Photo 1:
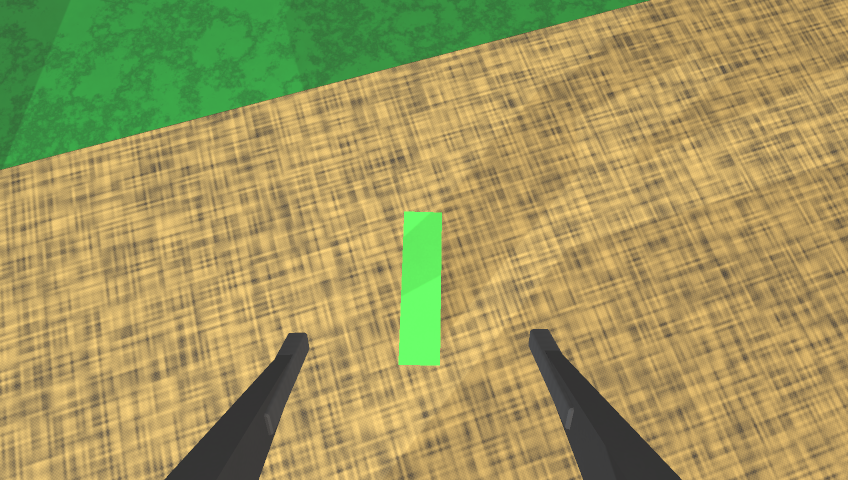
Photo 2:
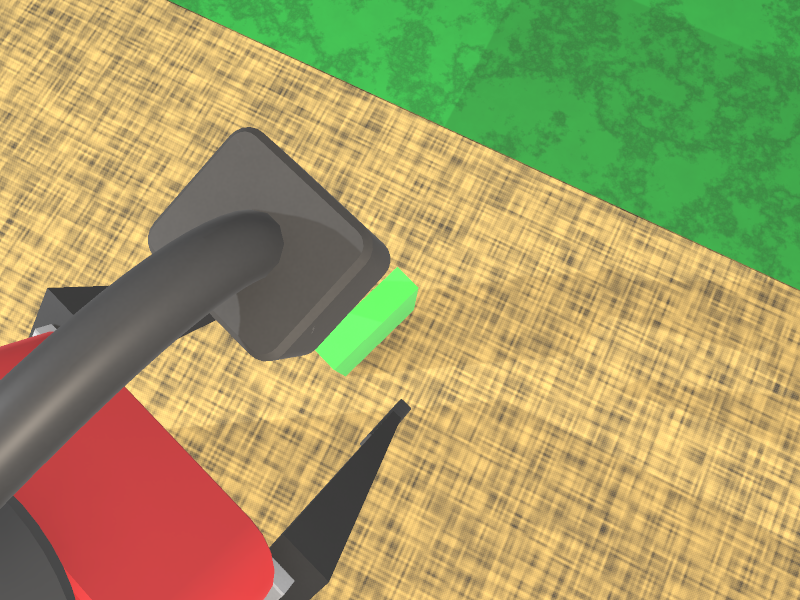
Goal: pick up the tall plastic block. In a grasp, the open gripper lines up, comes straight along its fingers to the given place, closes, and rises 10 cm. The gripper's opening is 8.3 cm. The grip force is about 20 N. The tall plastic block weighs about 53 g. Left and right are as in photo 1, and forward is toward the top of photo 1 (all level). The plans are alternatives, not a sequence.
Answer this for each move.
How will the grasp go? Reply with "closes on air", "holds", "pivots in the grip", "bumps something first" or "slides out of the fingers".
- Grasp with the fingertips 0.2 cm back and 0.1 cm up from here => slides out of the fingers
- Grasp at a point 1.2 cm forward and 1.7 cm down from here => holds
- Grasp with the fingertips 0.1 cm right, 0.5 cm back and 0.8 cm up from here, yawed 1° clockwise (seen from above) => closes on air
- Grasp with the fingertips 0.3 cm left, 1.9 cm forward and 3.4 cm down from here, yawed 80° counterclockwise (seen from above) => holds
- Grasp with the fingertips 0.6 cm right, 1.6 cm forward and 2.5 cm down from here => holds
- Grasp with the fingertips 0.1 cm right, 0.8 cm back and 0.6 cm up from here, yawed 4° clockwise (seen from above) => closes on air
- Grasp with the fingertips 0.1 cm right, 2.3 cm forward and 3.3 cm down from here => holds
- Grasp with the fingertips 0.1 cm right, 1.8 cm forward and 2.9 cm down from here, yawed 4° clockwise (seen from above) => holds
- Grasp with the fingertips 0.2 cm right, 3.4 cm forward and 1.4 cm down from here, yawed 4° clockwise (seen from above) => holds
